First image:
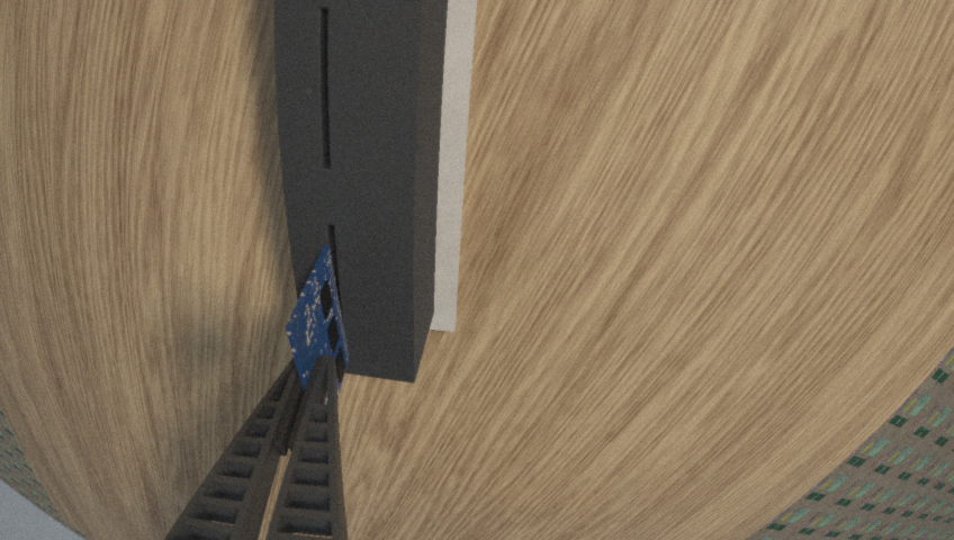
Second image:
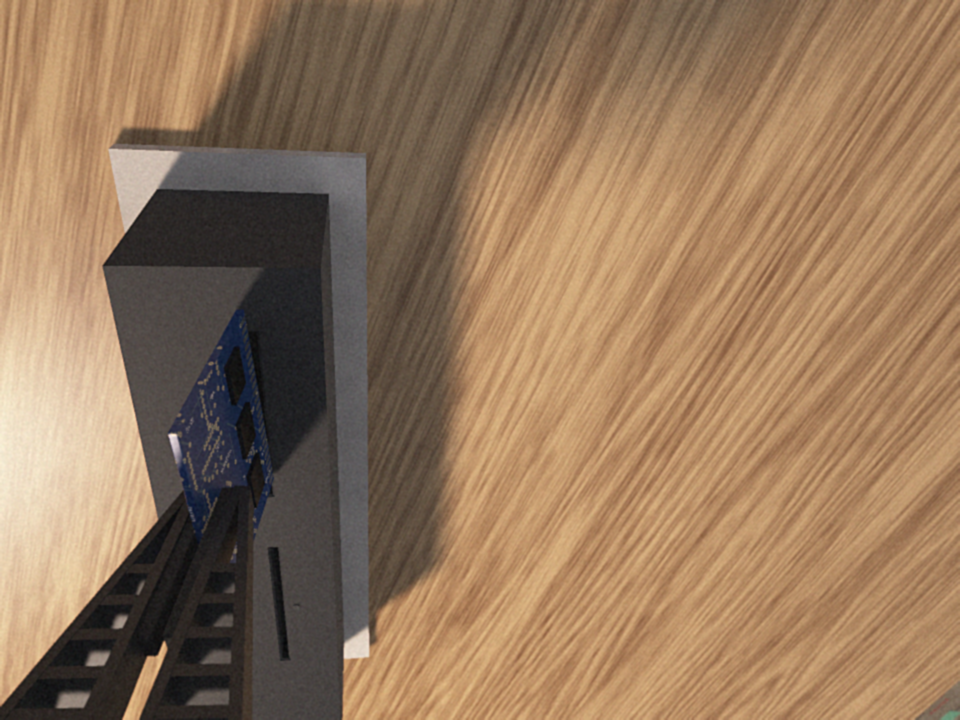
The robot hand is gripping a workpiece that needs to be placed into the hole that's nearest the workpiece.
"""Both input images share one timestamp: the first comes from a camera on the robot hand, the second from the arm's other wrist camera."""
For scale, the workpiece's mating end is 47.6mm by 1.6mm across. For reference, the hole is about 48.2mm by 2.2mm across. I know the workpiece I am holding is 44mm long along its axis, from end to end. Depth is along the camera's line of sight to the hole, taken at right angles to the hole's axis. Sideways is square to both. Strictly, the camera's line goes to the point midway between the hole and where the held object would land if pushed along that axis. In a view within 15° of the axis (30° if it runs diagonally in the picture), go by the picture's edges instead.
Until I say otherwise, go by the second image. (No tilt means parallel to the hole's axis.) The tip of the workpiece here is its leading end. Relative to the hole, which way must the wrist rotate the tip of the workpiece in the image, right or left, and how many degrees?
Left, 6 degrees

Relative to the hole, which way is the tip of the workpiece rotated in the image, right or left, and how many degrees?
Right, 6 degrees

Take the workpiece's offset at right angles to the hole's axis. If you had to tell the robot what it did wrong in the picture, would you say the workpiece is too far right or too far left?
I'd say it's too far left.

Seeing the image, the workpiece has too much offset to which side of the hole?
The left

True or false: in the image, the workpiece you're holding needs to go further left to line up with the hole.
False

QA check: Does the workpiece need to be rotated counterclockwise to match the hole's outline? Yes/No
No

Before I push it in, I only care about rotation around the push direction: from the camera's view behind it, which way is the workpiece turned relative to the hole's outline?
Counterclockwise

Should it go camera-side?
No.

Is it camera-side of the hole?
Yes.
